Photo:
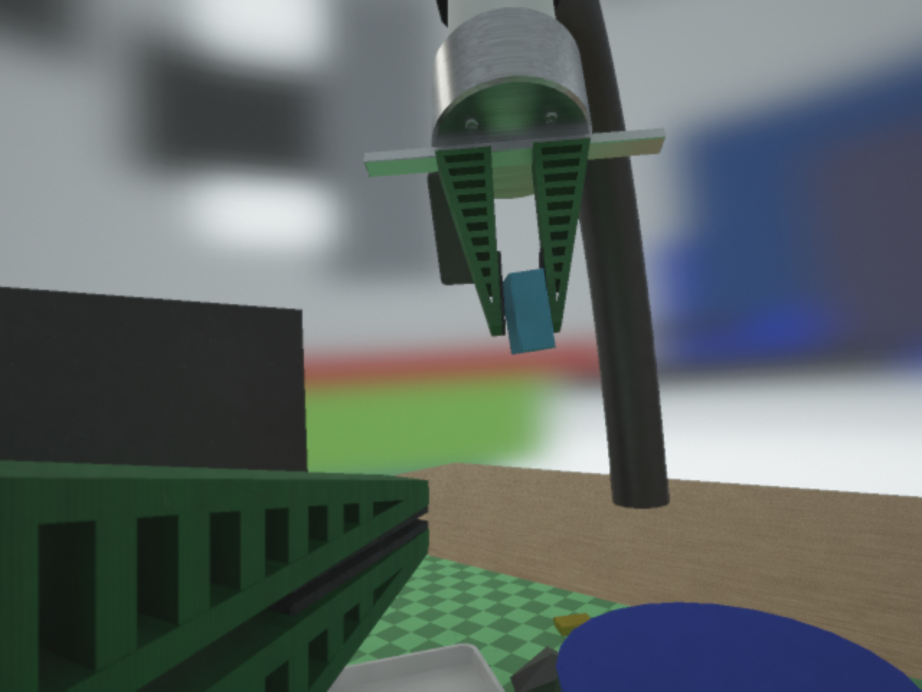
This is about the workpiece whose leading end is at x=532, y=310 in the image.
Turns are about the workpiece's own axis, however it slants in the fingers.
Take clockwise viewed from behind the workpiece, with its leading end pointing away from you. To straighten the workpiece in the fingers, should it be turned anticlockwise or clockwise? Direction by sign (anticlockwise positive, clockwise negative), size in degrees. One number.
6
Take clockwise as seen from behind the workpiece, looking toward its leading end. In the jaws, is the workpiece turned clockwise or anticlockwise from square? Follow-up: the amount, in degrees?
6° clockwise
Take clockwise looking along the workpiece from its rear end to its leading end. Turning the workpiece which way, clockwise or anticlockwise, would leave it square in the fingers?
Anticlockwise
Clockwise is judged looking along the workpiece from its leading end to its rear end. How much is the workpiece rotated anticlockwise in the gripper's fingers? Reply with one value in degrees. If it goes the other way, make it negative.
6
